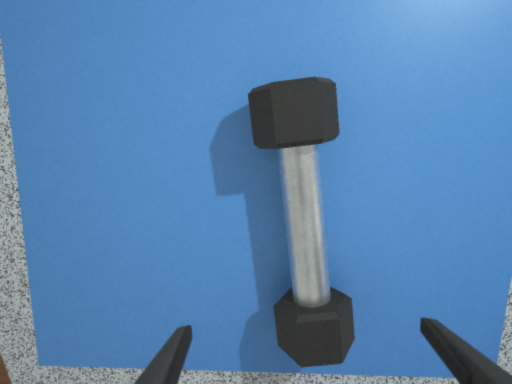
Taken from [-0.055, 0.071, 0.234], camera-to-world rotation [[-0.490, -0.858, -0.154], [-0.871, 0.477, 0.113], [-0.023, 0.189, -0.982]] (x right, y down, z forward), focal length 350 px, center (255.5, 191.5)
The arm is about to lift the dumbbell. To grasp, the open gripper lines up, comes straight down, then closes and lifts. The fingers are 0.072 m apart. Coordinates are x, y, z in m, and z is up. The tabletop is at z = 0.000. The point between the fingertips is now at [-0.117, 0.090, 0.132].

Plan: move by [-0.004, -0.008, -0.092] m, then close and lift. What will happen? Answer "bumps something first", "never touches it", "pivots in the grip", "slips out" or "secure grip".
never touches it

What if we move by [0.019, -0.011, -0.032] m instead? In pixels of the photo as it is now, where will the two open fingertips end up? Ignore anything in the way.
[207, 235] and [390, 228]

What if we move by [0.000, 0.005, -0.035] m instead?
[199, 287] and [371, 281]

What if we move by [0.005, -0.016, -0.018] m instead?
[232, 272] and [433, 265]
